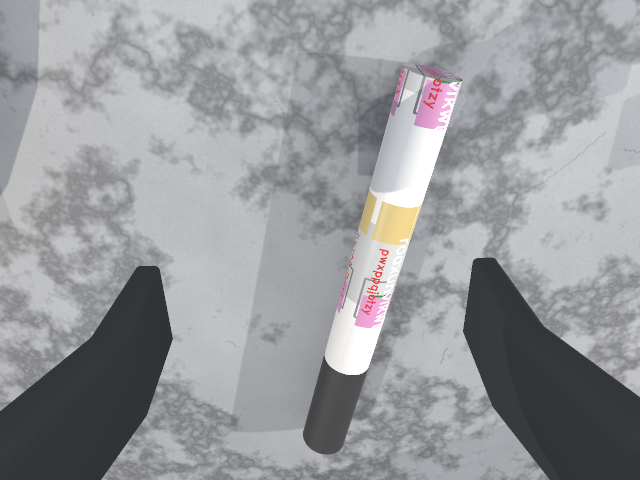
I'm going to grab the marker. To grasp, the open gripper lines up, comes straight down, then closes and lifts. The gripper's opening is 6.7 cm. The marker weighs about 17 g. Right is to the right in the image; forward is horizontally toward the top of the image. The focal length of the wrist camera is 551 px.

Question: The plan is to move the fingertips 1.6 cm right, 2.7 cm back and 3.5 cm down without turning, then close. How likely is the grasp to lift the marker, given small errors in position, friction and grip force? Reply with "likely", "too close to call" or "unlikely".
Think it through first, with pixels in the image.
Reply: Open fingertips: (257, 307) and (479, 302)
Their height above the table: 2.0 cm
Way in: clear.
Between the pads: nothing. They close 0.4 cm short of it.
Answer: unlikely

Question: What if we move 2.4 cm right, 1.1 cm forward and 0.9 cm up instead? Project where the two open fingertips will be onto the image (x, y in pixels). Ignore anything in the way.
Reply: (272, 283) and (608, 275)

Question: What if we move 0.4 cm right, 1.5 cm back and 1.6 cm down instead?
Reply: (203, 314) and (459, 308)
